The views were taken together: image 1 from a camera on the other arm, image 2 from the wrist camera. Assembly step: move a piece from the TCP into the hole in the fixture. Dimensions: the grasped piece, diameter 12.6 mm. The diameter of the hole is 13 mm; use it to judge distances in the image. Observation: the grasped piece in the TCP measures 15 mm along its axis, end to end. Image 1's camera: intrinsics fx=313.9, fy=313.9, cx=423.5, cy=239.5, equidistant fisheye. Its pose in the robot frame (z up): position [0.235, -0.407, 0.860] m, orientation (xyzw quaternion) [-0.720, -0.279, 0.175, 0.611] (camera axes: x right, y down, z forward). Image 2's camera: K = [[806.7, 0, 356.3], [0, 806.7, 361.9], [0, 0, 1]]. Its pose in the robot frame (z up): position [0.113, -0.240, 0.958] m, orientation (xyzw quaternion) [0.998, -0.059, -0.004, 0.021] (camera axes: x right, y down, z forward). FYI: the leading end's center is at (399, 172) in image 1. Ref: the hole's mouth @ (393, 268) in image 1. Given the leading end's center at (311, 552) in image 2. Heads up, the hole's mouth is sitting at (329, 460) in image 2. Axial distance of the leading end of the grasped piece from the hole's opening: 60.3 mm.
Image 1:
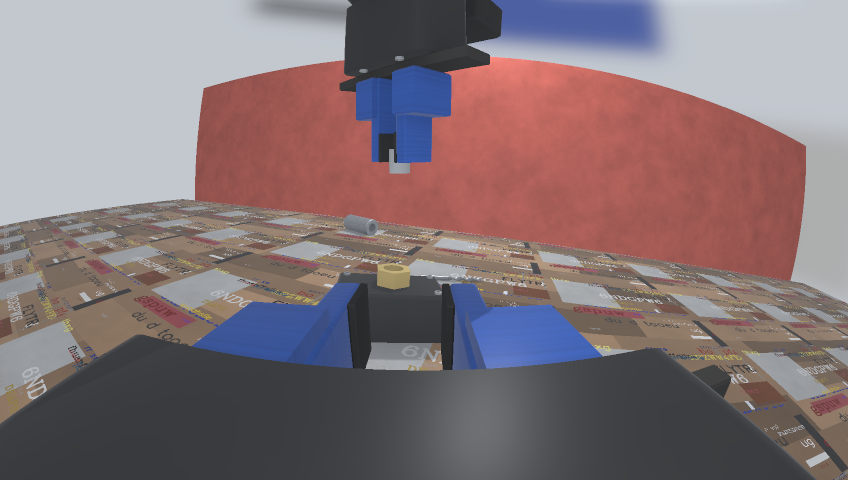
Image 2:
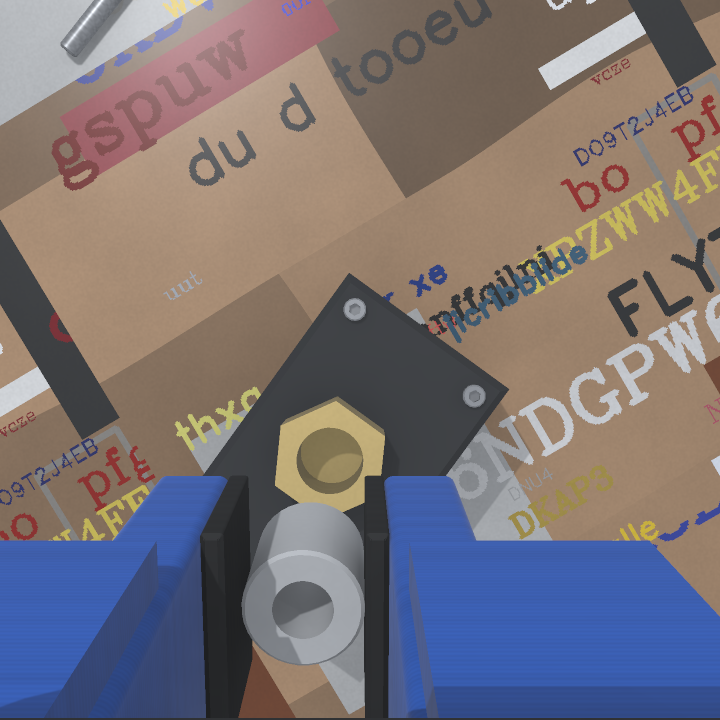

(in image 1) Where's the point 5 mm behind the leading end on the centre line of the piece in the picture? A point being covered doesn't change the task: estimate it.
(399, 164)

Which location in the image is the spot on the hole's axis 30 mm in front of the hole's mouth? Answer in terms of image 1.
(396, 221)

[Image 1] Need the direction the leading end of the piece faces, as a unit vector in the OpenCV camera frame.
[0.00, 0.96, 0.28]

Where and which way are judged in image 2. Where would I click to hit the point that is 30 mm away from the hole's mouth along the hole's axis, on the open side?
(322, 492)

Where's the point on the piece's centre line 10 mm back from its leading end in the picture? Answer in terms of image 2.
(305, 589)

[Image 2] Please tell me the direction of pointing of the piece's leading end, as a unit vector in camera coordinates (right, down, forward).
[0.00, -0.17, 0.99]

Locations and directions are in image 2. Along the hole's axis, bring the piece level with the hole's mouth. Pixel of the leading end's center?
(330, 466)

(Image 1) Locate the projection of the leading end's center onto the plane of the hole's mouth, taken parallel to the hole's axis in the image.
(392, 268)

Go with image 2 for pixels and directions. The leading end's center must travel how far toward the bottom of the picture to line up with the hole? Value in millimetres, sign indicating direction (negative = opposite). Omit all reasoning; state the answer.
-1.1

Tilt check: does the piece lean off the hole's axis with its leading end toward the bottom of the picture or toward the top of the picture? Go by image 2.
up

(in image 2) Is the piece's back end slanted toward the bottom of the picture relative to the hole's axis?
yes
